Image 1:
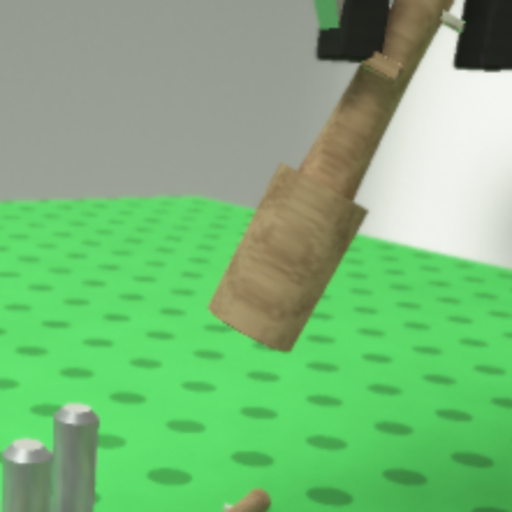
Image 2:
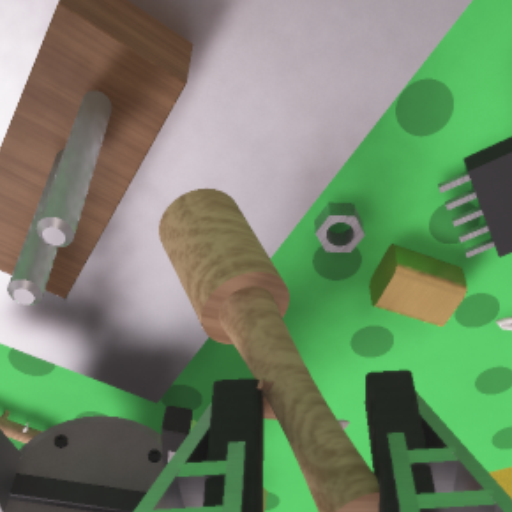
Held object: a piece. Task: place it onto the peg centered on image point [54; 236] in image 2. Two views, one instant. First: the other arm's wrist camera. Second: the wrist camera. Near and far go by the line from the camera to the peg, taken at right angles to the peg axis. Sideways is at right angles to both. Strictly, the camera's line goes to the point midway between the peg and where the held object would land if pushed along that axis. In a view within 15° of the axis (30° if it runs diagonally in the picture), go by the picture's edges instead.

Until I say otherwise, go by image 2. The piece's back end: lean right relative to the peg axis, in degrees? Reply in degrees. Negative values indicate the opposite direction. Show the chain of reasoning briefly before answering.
Leading end at [200, 225]
50 mm back along its center line: [309, 425]
If it were straight, that would be at [178, 434]
The difference has a component of 126.3 px right
At about 6.88 px/mm, that's 126.3 / 6.88 = 18.4 mm
Its back end leans asin(18.4 / 50) = 22° that way, so its leading end points left
So: 22

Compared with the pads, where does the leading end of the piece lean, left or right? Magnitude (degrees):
left, 21°

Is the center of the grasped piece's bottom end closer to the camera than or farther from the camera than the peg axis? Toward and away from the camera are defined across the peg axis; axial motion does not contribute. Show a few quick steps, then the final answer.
Image 2: leading end at [200, 225], peg at [54, 236]
Image 1: leading end at [248, 330], peg at [77, 408]
Let g be the gap along the axis, d the offset away from image 2's camera, and s the offset to the right in image 2
s ≈ 25.3 mm
In image 2 it looks -11.5 mm out along the axis: 0.62 g + 0.78 d - 0.1 s = -11.5
In image 1 it looks 14.0 mm out along the axis: 0.95 g - 0.31 d - 0.04 s = 14.0
Solving: g = 9.6 mm, d = -19.1 mm
So: closer
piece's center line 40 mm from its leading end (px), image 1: [382, 78]
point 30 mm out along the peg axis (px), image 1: [87, 198]
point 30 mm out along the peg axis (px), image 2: [20, 339]
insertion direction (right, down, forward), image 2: [-0.06, -0.76, 0.64]
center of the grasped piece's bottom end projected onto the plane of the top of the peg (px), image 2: [203, 196]
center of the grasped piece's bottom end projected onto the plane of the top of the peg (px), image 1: [241, 387]
